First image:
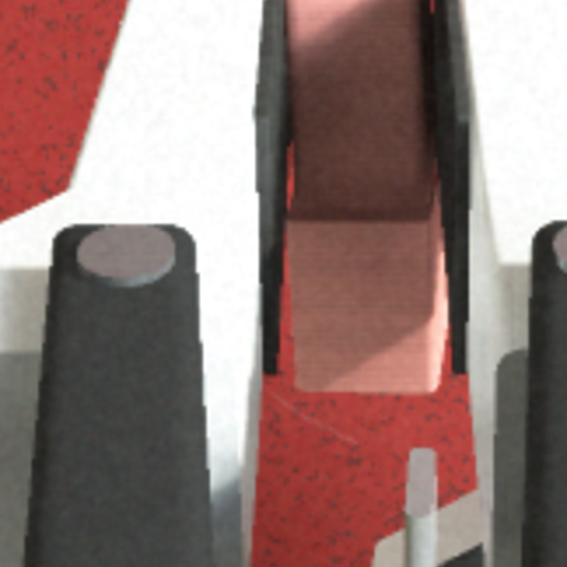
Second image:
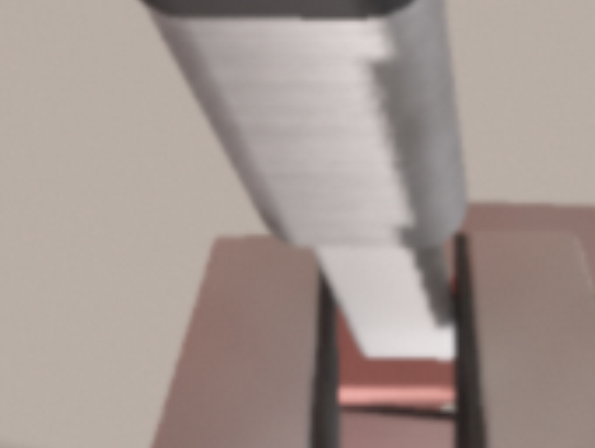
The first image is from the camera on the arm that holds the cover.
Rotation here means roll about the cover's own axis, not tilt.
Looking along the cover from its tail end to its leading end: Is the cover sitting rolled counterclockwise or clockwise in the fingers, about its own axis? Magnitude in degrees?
Clockwise, 7°
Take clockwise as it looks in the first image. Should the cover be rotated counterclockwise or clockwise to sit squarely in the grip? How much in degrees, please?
Counterclockwise, 7°
